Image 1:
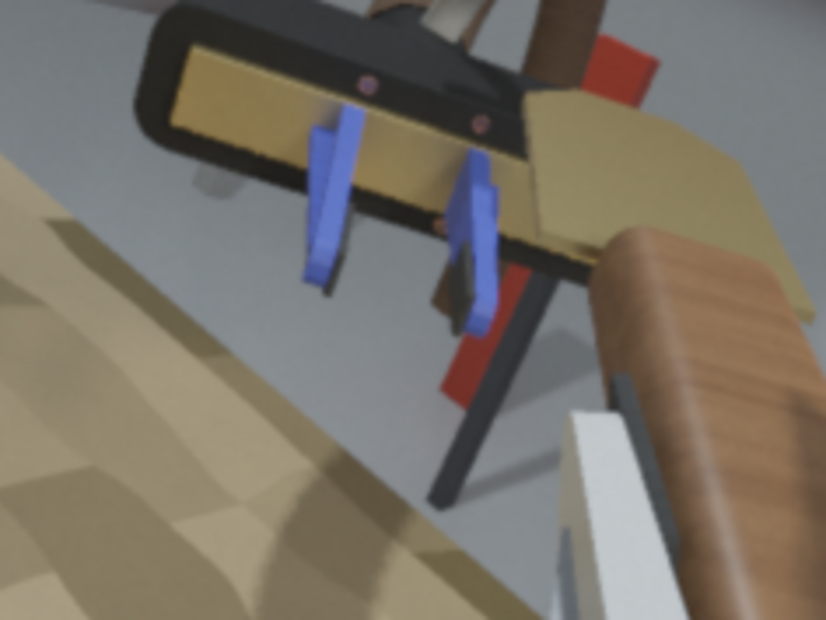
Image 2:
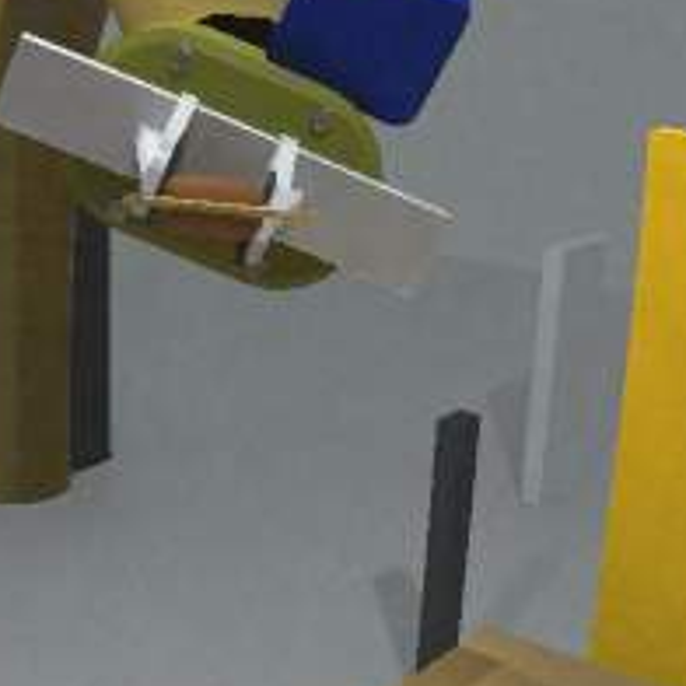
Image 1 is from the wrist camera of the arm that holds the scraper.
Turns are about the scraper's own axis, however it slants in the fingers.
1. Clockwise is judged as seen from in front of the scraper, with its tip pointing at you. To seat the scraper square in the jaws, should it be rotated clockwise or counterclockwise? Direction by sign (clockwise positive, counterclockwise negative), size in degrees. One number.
18
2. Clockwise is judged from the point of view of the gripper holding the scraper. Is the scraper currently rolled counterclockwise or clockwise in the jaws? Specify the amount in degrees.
Clockwise, 18°
